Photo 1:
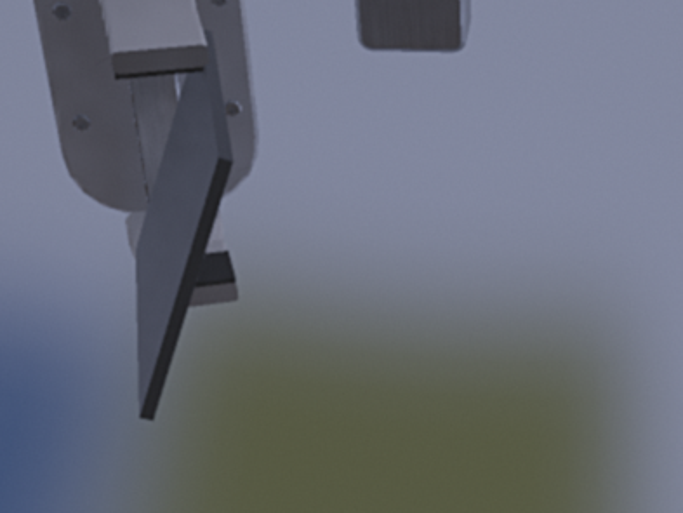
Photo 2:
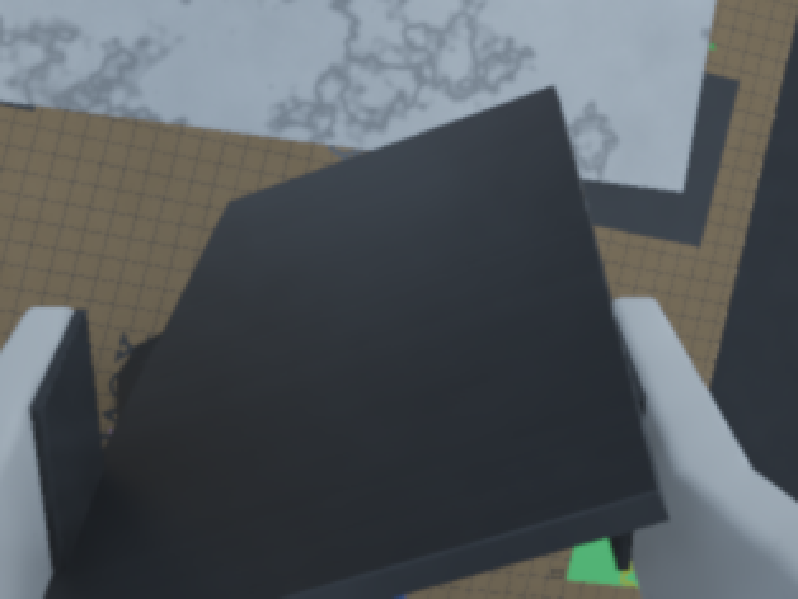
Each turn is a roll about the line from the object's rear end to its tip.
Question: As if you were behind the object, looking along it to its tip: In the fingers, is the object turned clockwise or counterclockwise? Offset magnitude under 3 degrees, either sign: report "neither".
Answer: counterclockwise

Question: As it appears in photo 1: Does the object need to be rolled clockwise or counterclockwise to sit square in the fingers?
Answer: counterclockwise

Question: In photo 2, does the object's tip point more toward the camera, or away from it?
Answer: away
